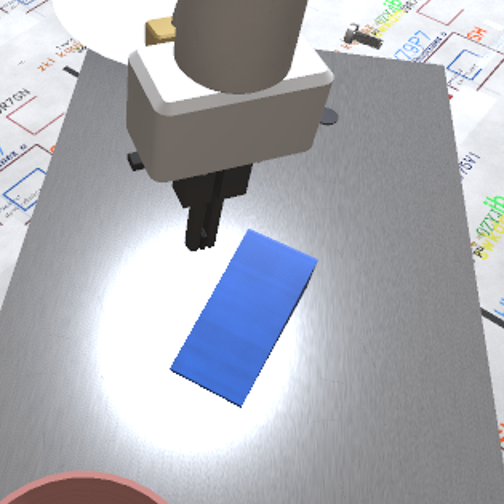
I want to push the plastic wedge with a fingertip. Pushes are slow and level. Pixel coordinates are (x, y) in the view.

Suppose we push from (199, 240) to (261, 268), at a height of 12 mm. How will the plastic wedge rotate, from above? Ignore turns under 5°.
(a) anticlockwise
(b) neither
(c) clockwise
c
